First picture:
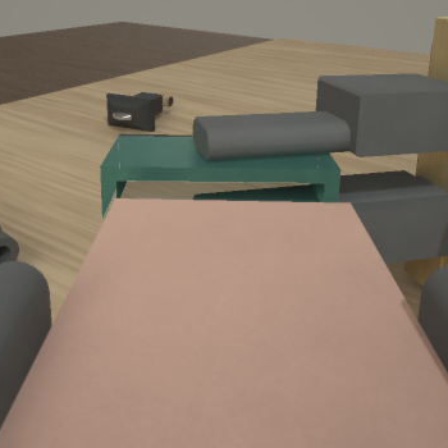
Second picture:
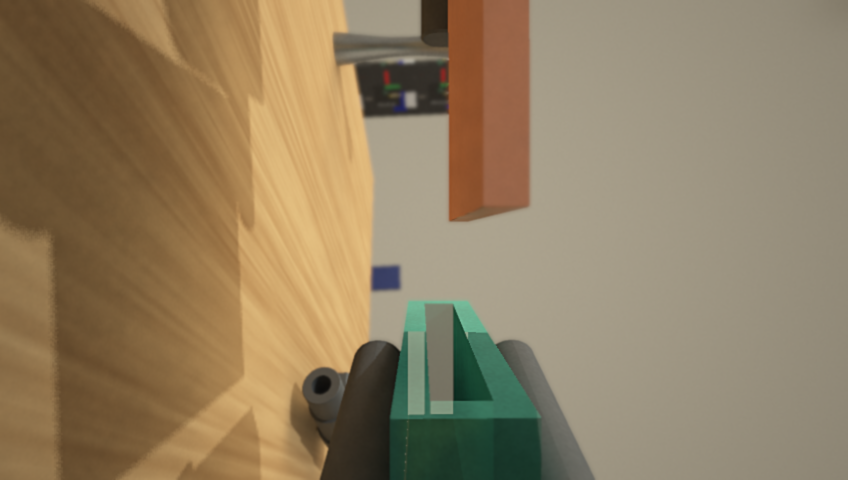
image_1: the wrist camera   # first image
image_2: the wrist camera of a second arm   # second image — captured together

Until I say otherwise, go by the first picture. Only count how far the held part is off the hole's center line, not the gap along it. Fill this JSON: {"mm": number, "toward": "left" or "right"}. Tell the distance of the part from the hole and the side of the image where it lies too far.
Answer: {"mm": 3.1, "toward": "right"}

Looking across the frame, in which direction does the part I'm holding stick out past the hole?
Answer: To the right.

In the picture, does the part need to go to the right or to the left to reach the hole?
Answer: It needs to go to the left.

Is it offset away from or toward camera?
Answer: Toward

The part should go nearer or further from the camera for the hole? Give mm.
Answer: Further, 4.9 mm.
